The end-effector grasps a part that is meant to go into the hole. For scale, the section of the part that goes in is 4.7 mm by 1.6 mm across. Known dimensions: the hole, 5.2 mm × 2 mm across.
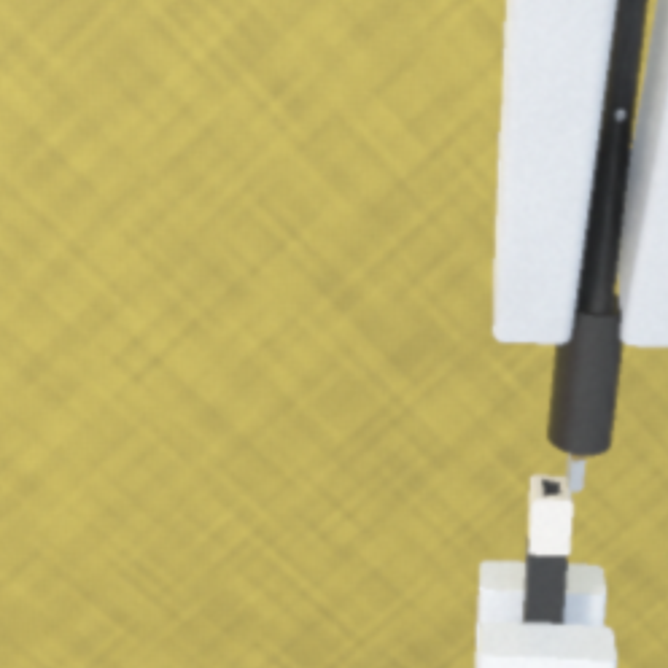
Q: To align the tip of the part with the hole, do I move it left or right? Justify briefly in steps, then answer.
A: Tip at [574, 484], hole at [551, 487]
Gap along the axis ≈ 1.9 mm
Pushed straight in, it lands at [573, 499]
Its miss has a component of 22.3 px right
Scale that way ≈ 8.18 px/mm
Offset = 22.3 / 8.18 = 2.7 mm
Final answer: left
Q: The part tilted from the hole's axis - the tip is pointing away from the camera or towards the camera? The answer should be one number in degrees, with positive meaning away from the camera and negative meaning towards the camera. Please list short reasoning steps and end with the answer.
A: Tip at [574, 484]
50 mm back along its center line: [620, 62]
If it were straight, that would be at [605, 60]
The difference has a component of 0.8 px towards the camera
At about 1.22 px/mm, that's 0.8 / 1.22 = 0.7 mm
Its back end leans asin(0.7 / 50) = 1° that way, so its tip points away from the camera
Final answer: 1
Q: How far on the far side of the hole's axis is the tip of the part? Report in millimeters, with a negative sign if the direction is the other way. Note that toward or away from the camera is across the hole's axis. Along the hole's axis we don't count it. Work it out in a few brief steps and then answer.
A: Tip at [574, 484], hole at [551, 487]
Gap along the axis ≈ 1.9 mm
Pushed straight in, it lands at [573, 499]
Its miss has a component of 9.7 px towards the camera
Scale that way ≈ 3.29 px/mm
Offset = 9.7 / 3.29 = 2.9 mm
Final answer: -2.9
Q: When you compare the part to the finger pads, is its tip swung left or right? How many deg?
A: left, 2 degrees
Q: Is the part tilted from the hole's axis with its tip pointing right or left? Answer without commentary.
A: left
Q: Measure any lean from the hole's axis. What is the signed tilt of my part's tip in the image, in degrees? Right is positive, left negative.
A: -2°
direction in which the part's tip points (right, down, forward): [-0.06, 0.91, 0.40]
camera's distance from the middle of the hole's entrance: 18.2 cm
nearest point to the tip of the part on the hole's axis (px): [552, 473]
